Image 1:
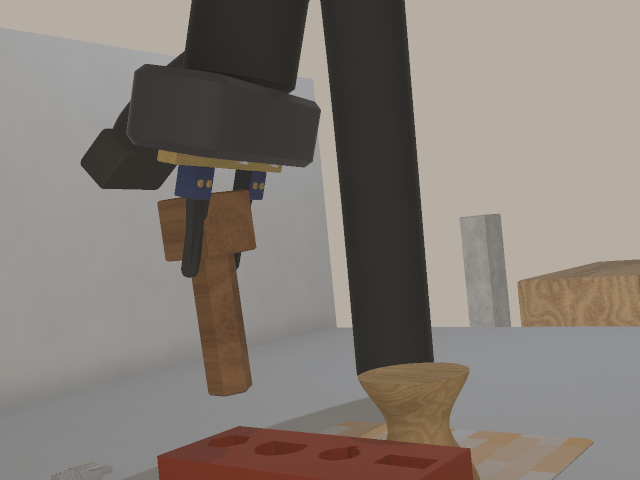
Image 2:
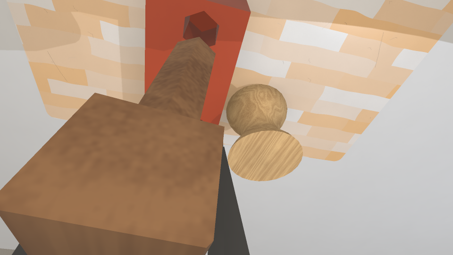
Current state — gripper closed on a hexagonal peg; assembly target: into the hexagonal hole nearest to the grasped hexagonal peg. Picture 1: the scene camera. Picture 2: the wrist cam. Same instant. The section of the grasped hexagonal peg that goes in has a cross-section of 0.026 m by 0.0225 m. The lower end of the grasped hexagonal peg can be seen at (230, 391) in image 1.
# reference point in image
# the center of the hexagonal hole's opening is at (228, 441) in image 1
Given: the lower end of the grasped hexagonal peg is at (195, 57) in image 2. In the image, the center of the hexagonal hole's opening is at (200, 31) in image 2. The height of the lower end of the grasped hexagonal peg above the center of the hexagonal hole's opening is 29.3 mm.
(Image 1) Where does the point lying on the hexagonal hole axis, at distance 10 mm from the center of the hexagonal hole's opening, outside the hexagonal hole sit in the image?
(226, 423)
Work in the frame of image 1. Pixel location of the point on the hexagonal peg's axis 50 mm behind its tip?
(218, 304)
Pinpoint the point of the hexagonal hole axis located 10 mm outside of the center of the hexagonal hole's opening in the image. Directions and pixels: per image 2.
(199, 36)
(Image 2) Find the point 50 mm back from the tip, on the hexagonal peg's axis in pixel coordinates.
(176, 103)
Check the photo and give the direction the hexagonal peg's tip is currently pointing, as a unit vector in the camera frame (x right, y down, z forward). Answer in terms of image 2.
[0.05, -0.64, 0.77]
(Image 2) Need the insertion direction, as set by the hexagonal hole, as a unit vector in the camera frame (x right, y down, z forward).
[-0.01, -0.65, 0.76]
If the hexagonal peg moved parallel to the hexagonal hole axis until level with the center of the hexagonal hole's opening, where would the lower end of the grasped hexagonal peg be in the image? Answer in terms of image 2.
(199, 40)
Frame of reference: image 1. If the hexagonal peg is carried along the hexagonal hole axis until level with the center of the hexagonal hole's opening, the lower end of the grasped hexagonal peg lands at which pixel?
(235, 442)
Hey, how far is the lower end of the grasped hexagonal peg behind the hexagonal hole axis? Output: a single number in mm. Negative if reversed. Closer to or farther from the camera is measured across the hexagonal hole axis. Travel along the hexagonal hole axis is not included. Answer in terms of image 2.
+6
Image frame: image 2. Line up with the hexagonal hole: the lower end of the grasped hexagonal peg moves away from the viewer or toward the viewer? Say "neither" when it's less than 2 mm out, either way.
Toward
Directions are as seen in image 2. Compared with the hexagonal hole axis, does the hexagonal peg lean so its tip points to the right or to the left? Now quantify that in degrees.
Right, 4°
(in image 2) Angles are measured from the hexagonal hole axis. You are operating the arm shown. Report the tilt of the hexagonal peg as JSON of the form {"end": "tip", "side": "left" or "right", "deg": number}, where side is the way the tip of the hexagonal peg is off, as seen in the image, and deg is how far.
{"end": "tip", "side": "right", "deg": 4}
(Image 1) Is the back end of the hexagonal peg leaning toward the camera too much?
Yes
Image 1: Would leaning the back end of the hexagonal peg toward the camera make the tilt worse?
Yes
